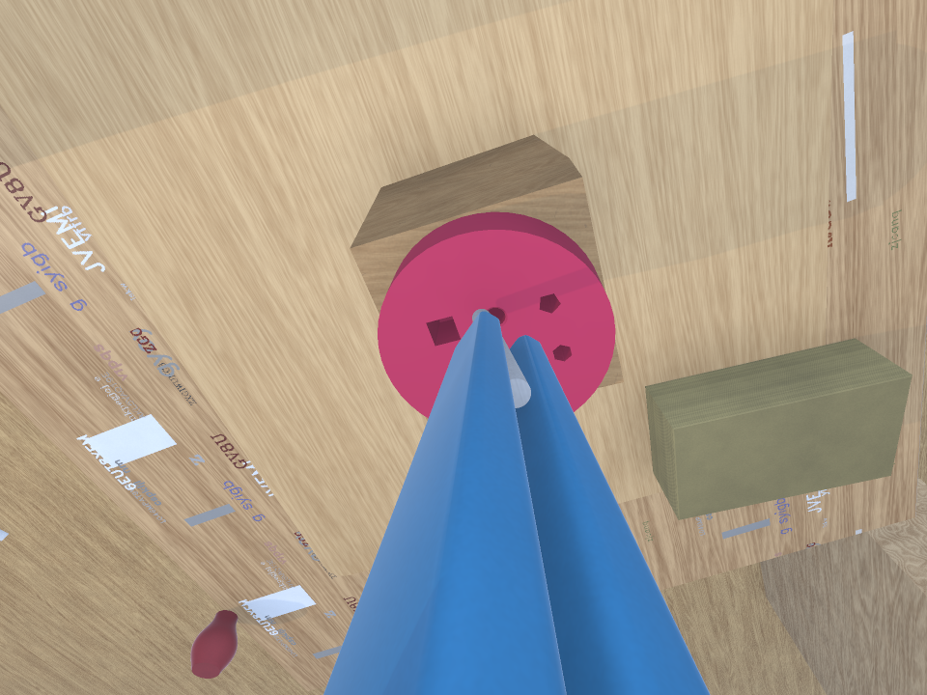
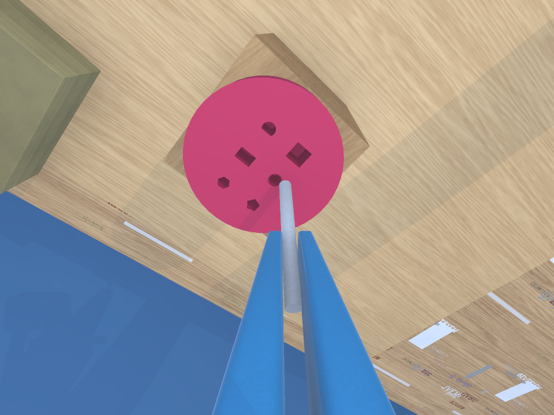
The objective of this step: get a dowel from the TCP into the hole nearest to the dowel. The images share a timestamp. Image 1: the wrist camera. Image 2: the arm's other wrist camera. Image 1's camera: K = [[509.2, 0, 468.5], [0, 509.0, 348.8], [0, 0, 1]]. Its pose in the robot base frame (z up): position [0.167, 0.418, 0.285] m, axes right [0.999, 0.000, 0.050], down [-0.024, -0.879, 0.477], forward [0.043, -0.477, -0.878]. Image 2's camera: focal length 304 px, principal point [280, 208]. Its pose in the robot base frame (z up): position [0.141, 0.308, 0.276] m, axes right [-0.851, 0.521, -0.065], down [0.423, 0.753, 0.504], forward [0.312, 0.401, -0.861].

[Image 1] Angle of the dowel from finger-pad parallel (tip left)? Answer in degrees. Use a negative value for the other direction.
-2
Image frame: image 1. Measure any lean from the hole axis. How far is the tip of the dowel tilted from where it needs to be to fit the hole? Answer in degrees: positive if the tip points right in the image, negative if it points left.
-7°
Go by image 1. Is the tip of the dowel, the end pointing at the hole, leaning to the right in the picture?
No
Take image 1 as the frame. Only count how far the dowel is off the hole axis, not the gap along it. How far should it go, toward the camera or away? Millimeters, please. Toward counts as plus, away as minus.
-2.4 mm
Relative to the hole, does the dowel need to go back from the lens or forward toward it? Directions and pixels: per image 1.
Back from the lens, 2.4 mm.
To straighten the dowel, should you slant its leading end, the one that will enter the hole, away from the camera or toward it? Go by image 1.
toward
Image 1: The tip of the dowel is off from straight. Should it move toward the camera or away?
toward
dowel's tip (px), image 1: [481, 318]
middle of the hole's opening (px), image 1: [495, 317]
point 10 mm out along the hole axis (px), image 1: [495, 333]
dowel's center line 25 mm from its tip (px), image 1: [491, 340]
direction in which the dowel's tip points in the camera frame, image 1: [-0.07, -0.27, 0.96]
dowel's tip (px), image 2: [285, 185]
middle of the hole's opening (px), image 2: [274, 181]
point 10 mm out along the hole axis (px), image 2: [274, 189]
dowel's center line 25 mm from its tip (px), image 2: [287, 224]
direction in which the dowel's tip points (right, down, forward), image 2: [-0.03, -0.67, 0.74]
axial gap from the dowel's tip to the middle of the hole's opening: 0.0052 m
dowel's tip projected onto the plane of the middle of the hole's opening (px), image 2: [284, 180]
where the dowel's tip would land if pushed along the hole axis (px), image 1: [482, 310]
